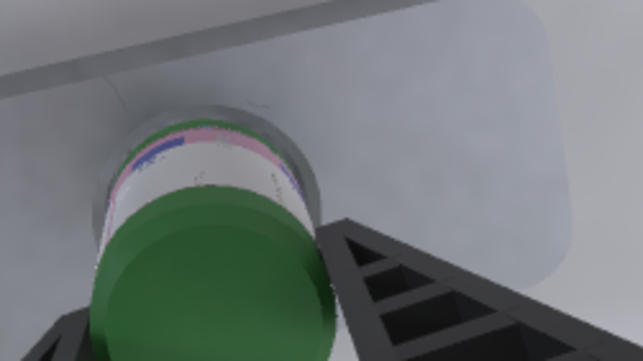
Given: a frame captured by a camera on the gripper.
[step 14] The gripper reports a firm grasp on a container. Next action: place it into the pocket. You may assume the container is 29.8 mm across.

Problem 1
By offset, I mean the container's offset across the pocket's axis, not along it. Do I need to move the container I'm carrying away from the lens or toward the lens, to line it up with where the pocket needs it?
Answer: I need to move it away from the lens.
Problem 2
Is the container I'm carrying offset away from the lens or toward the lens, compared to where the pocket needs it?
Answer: It's offset toward the lens.
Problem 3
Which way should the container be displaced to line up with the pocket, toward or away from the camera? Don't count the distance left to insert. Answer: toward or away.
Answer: away
